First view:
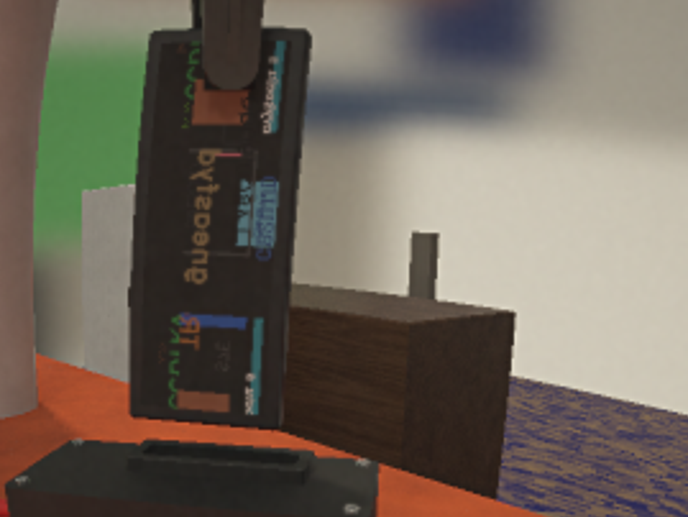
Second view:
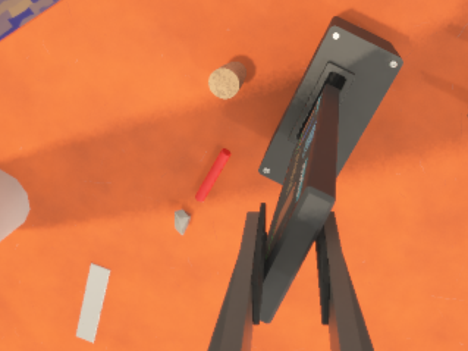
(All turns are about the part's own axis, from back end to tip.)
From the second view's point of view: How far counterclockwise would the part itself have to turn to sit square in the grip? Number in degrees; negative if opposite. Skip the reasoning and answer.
24
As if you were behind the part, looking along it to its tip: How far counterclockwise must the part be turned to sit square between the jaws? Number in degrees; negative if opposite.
24
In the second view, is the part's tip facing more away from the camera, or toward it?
Away
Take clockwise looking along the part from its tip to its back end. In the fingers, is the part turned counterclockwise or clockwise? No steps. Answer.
Counterclockwise
